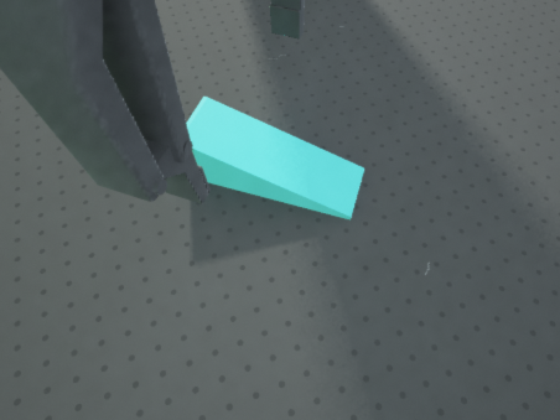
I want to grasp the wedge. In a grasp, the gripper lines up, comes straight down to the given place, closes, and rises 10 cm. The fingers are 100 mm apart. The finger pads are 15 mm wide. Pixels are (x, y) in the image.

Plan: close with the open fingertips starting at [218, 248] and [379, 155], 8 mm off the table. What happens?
It slips out of the fingers as they lift.
